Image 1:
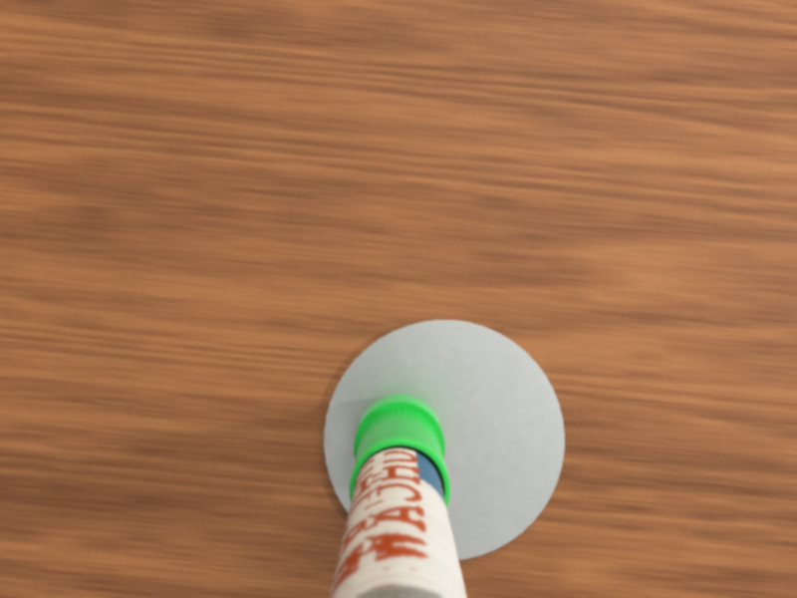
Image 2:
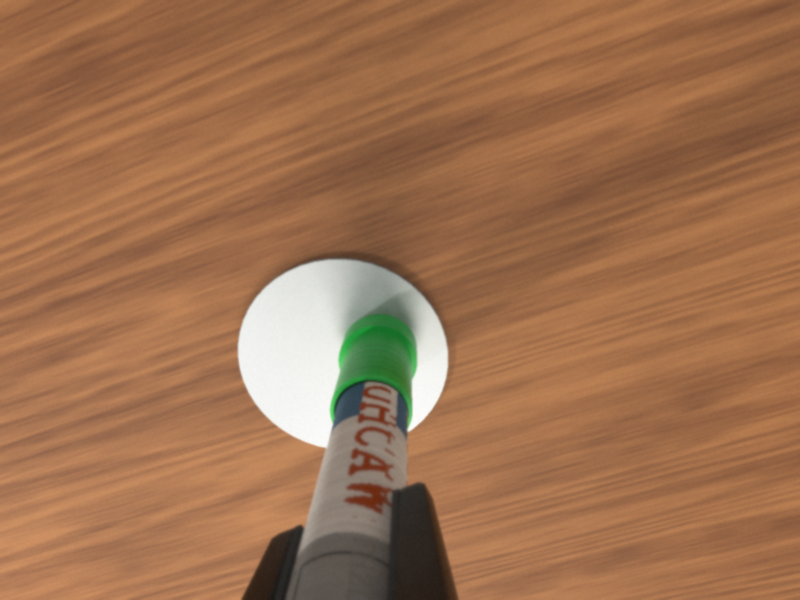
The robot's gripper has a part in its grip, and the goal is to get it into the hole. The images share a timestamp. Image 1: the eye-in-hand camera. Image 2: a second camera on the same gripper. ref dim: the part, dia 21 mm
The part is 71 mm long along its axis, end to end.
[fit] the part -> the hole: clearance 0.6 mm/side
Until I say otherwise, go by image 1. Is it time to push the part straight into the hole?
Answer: Yes. It's lined up and straight, so push it straight in.
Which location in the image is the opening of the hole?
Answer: (399, 490)
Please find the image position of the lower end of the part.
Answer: (397, 491)
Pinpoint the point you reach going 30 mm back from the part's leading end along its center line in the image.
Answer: (398, 558)
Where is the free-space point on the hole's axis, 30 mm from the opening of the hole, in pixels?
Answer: (400, 557)
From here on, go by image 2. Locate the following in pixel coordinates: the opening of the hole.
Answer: (371, 413)
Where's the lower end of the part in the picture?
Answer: (372, 413)
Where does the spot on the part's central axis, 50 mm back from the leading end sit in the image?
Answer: (353, 554)
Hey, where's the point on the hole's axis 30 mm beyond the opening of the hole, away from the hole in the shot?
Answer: (361, 483)
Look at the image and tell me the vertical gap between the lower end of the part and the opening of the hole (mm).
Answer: 0 mm
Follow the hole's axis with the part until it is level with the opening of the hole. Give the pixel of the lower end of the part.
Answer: (372, 412)
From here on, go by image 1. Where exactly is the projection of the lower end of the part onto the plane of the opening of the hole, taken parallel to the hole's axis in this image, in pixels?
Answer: (397, 490)
